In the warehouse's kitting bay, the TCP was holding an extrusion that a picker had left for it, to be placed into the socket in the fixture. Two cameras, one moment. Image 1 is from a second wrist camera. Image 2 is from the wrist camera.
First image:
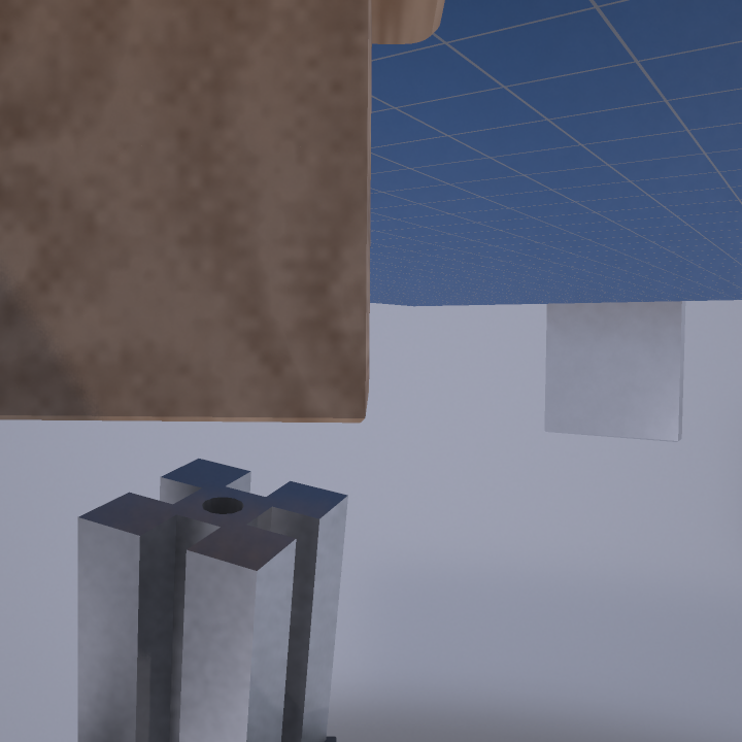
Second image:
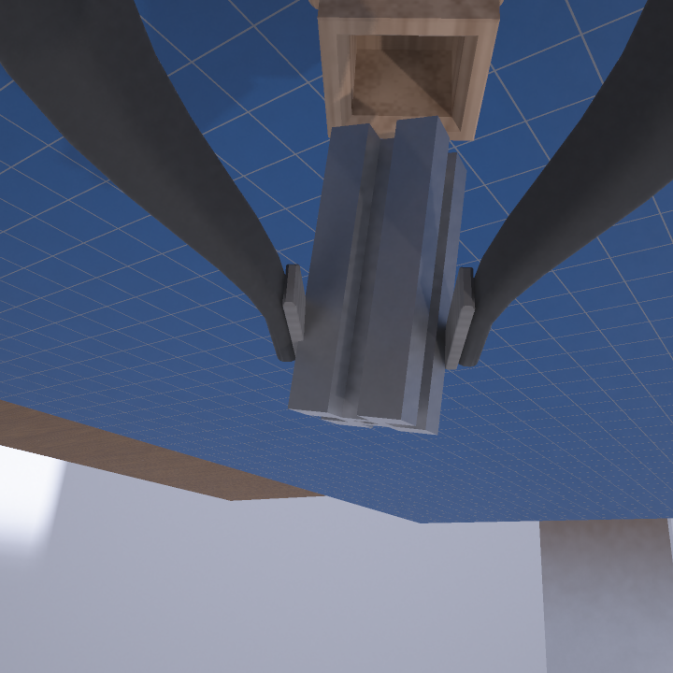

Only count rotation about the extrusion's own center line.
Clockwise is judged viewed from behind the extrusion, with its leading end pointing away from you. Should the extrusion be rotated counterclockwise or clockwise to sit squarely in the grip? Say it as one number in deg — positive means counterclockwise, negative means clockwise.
-22

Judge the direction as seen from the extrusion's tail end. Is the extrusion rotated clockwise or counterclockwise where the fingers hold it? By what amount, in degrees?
counterclockwise, 22°

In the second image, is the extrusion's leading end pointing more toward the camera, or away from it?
away
